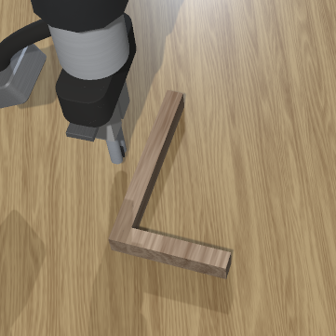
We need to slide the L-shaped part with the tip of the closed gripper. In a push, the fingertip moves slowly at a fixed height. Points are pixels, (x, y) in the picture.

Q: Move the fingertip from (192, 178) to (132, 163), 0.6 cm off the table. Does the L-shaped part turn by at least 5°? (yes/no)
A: yes
